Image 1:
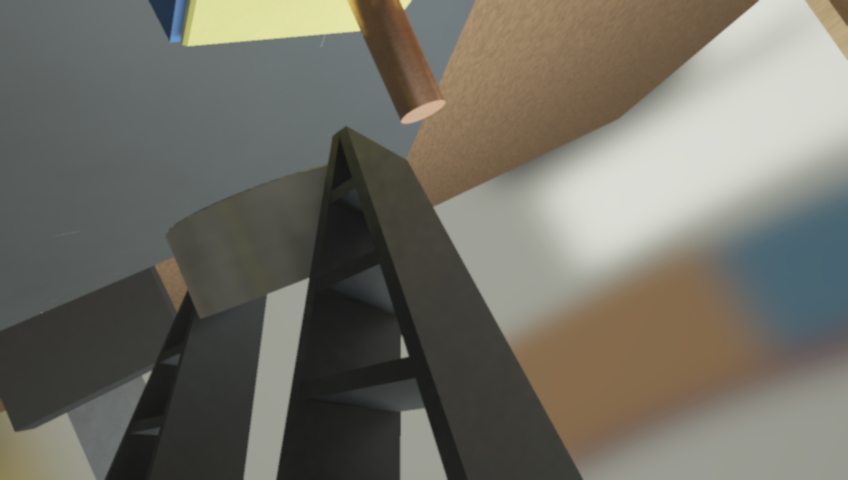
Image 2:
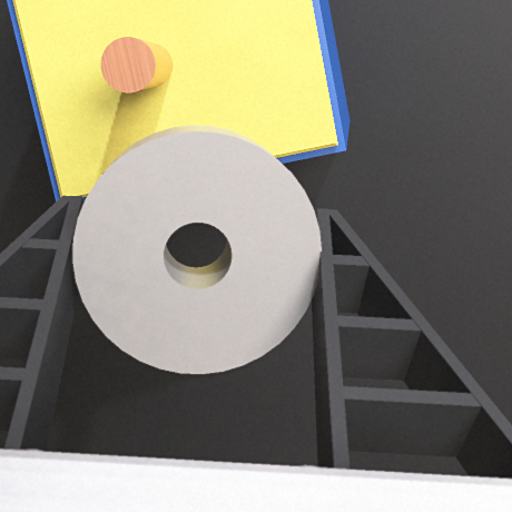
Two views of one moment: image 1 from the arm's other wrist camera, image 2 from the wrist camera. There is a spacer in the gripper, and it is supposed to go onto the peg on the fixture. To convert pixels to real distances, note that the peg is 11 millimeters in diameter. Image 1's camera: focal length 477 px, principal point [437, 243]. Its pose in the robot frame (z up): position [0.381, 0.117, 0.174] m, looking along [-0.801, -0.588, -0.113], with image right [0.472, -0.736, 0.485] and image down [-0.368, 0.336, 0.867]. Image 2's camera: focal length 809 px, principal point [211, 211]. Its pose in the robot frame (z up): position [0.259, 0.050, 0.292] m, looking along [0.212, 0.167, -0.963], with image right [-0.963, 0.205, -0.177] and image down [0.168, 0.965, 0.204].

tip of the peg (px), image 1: [423, 112]
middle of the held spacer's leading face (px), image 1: [286, 197]
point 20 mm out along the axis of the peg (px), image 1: [459, 192]
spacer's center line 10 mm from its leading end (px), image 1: [305, 244]
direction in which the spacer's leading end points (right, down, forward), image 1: [-0.36, -0.93, -0.06]
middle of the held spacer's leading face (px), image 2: [196, 237]
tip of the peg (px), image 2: [128, 64]
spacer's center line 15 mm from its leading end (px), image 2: [197, 255]
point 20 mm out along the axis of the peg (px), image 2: [113, 64]
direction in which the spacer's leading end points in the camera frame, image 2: [-0.04, -0.18, 0.98]
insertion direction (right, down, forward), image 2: [0.03, -0.18, 0.98]
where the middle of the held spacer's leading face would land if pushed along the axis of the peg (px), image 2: [198, 229]
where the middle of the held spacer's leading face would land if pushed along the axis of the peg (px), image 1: [269, 159]

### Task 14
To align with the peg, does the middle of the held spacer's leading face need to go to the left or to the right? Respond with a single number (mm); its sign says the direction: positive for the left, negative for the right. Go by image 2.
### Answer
+13.8

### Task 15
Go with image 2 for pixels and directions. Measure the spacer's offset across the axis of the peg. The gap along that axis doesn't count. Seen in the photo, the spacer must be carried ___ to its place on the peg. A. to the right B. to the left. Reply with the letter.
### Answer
B

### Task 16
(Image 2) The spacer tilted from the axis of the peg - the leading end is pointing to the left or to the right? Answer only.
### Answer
left

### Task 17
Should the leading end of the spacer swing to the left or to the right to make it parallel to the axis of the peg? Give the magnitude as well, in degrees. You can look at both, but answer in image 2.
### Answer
right, 4°

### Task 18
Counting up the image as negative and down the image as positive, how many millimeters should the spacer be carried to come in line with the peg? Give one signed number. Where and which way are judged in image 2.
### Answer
-33.1 mm

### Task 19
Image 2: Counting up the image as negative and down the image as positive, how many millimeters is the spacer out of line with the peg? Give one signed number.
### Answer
+33.1 mm

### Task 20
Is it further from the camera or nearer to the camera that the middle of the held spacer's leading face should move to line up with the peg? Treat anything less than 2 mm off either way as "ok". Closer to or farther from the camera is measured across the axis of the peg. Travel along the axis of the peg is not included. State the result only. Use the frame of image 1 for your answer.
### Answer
further
